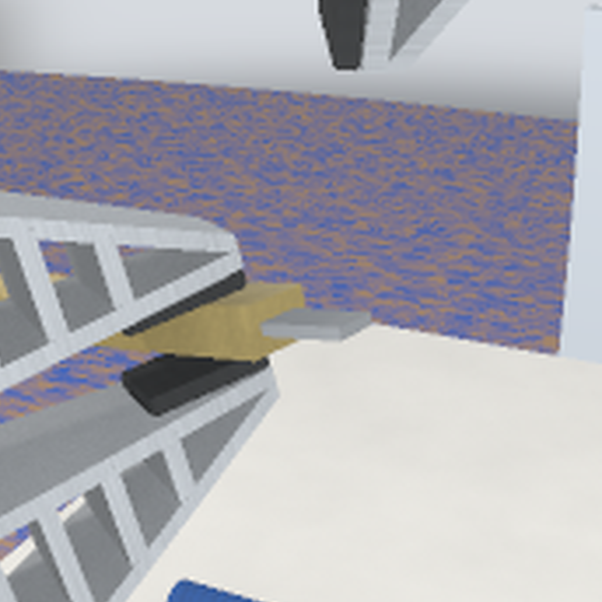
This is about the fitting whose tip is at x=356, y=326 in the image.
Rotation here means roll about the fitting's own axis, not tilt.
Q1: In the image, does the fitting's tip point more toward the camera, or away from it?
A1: Toward
